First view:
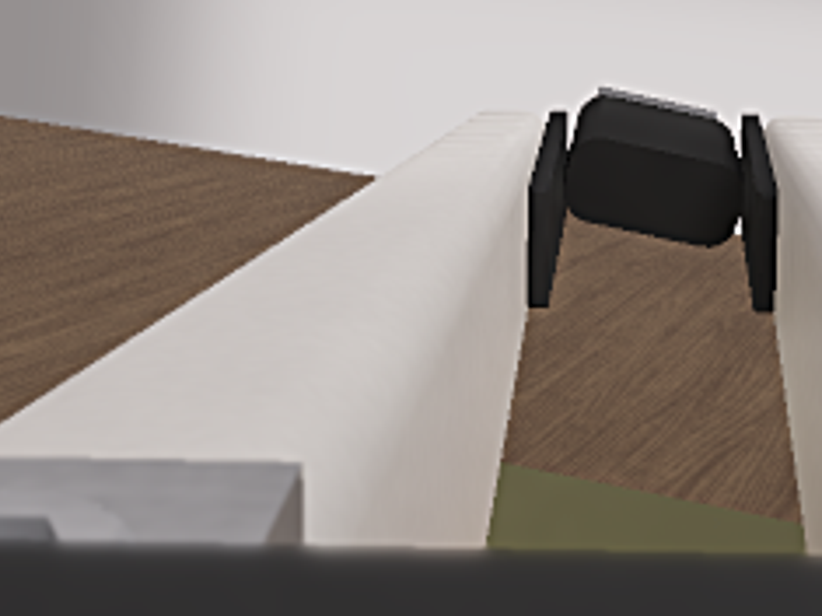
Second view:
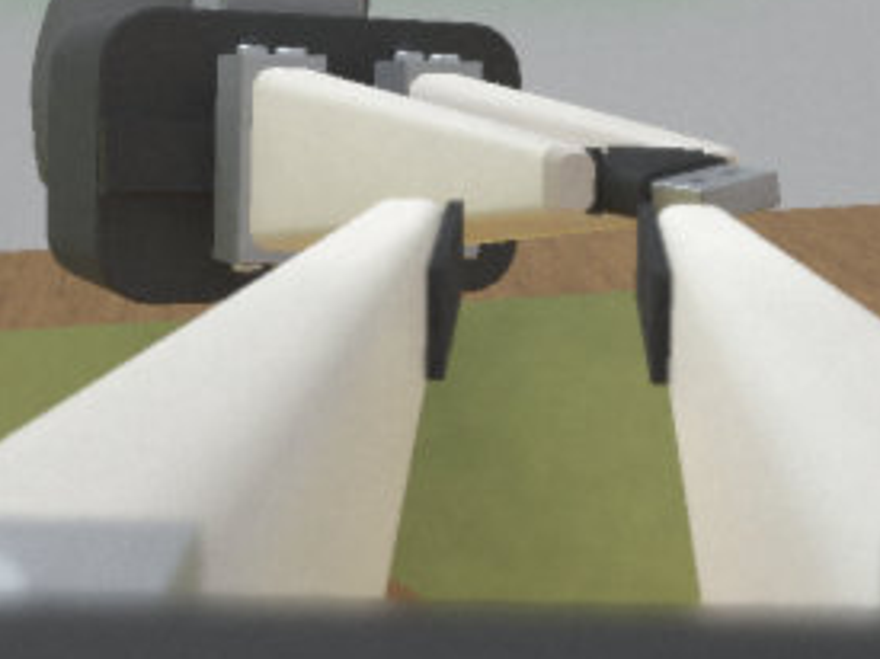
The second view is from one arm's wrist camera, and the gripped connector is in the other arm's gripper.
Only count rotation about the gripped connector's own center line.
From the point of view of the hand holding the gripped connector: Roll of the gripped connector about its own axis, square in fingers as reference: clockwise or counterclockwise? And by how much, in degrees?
clockwise, 11°
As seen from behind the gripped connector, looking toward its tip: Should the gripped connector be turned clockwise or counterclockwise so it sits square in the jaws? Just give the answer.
counterclockwise
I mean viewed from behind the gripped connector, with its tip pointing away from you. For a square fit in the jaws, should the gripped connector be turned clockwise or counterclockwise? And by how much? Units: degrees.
counterclockwise, 11°
